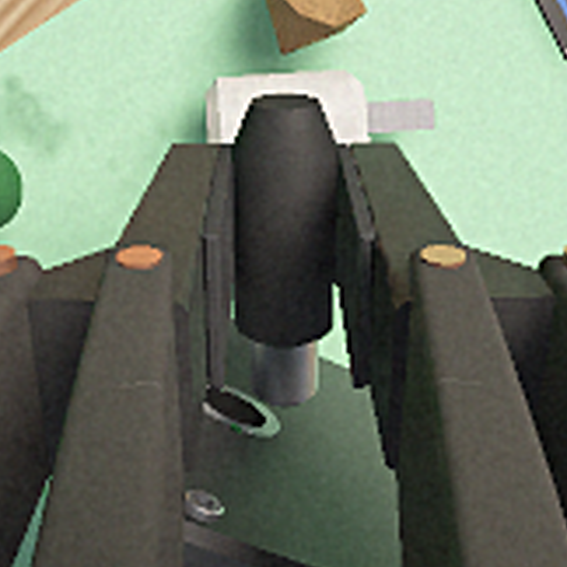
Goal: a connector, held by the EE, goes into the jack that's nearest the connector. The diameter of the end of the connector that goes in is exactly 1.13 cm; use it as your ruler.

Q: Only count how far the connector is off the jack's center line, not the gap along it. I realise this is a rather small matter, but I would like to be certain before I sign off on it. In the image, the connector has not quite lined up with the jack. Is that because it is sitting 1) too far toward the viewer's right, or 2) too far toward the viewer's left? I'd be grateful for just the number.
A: 1

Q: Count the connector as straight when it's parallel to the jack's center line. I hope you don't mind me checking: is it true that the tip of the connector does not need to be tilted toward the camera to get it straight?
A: No

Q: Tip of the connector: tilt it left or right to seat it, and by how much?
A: Left by 23°

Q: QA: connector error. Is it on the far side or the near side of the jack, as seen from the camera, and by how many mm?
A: Far side, 7 mm

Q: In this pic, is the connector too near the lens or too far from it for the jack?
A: Too far

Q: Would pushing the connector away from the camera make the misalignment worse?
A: Yes
